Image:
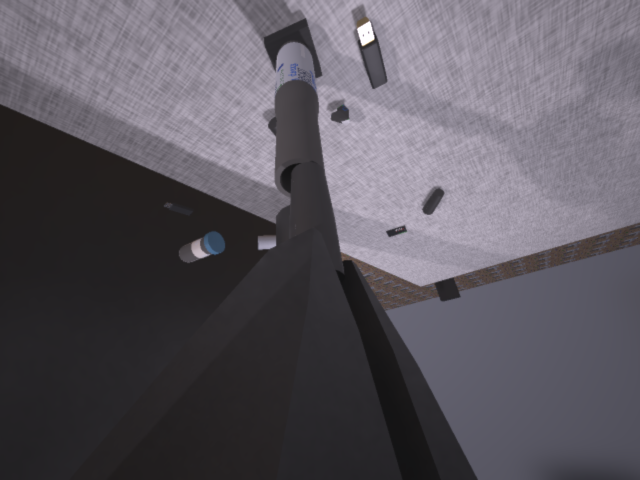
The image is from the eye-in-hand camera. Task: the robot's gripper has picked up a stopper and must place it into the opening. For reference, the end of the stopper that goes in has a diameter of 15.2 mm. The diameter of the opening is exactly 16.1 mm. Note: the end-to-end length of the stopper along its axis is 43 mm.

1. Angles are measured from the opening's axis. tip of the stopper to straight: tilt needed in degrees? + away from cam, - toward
+6°
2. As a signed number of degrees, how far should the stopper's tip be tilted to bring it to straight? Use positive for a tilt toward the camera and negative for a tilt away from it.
-6°
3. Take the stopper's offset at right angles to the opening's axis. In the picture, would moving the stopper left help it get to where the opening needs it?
Yes
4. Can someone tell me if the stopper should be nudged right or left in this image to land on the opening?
It should be nudged left.
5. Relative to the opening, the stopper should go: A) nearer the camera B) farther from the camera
B
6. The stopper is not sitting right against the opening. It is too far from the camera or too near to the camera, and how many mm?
Too near to the camera, by 4.7 mm.
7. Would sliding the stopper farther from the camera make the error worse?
No
